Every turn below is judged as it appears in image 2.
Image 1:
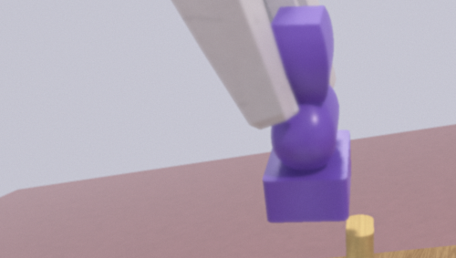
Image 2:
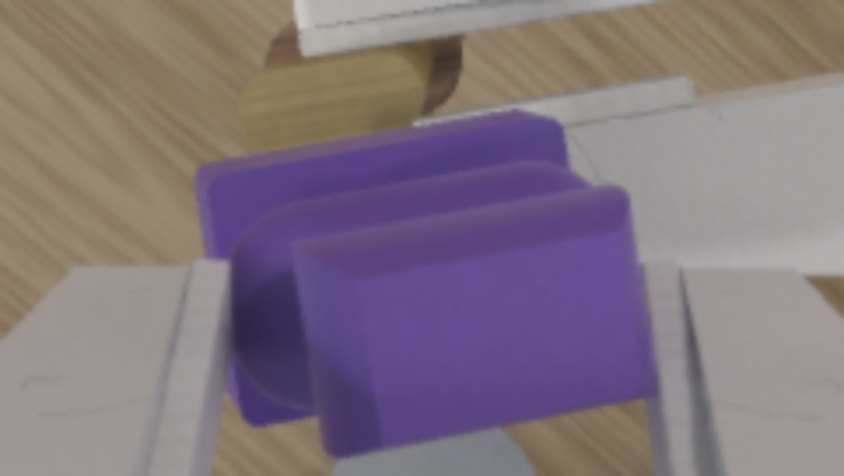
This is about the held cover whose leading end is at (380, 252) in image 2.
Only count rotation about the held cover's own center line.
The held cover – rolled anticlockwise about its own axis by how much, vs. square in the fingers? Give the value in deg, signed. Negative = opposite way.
9.1
